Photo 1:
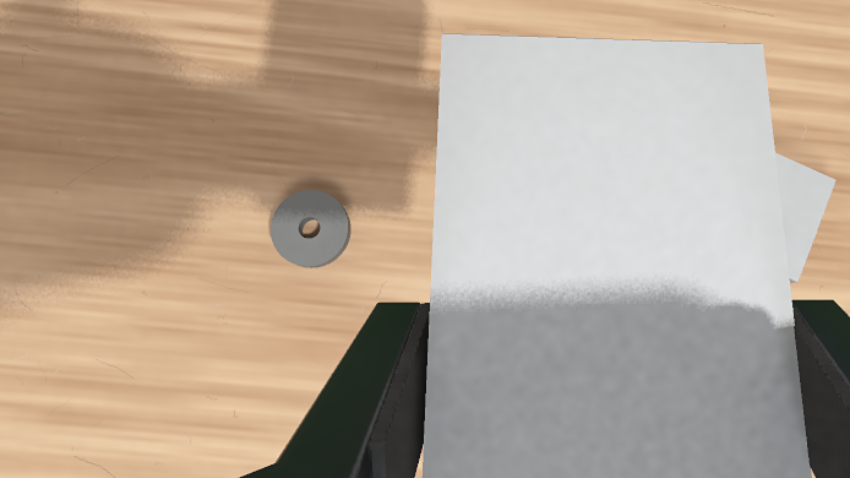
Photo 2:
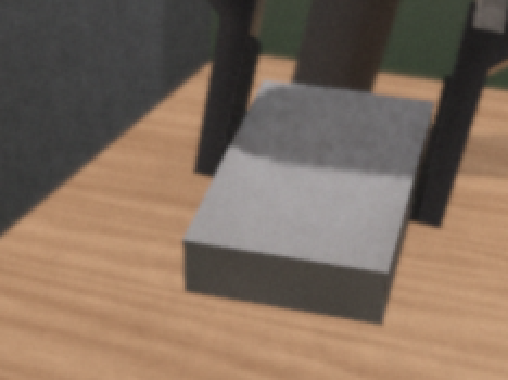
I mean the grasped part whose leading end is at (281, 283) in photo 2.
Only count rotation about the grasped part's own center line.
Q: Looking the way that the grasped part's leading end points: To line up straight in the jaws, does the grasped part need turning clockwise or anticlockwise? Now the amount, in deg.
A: 5 deg anticlockwise
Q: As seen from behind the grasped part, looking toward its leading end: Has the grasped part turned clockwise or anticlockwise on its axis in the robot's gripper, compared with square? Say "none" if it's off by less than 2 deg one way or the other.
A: Clockwise
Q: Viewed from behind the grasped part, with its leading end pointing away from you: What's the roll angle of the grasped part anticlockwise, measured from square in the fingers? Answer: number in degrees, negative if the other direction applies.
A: -5
